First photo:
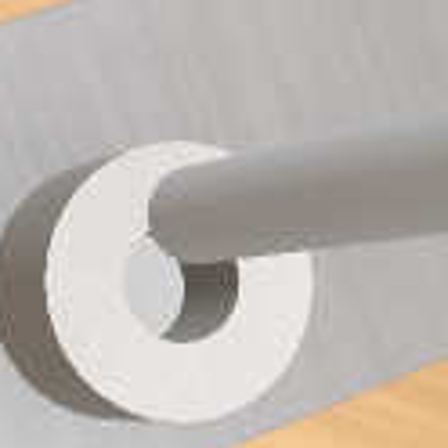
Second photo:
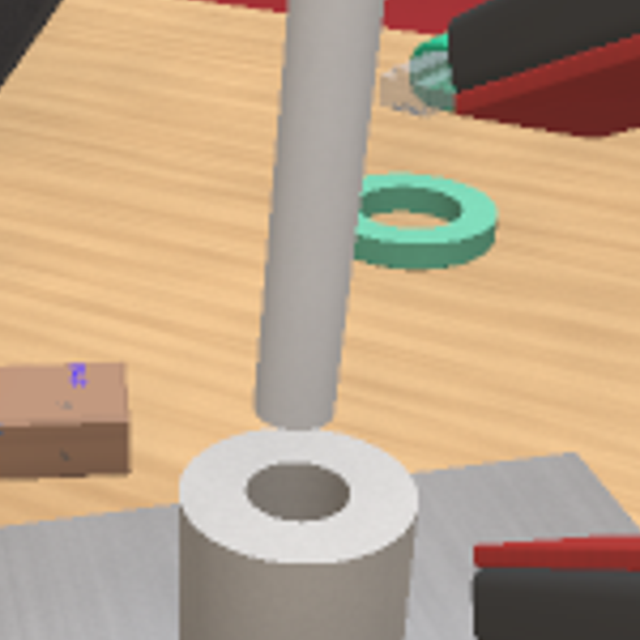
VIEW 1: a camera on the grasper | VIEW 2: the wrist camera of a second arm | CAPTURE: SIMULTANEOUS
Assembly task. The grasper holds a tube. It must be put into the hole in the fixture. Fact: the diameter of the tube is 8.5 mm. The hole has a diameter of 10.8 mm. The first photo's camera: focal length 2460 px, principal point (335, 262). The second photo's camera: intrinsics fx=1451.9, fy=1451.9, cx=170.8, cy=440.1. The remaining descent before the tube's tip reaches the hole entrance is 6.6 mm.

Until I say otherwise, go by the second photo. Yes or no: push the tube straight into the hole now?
No. Swing the tube's back end 3 degrees left, pivoting on its tip. Shift the tube 1 mm right and 5 mm closer to the camera. Then slide it straight in.
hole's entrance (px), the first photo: (181, 281)
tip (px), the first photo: (194, 214)
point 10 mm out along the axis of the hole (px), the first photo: (220, 276)
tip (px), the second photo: (293, 409)
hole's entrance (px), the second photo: (297, 491)
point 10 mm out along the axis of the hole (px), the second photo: (302, 408)
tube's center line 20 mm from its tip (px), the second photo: (312, 233)
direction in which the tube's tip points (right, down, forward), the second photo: [-0.04, 0.84, 0.54]
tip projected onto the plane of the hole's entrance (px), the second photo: (291, 461)
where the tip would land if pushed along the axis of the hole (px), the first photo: (169, 219)
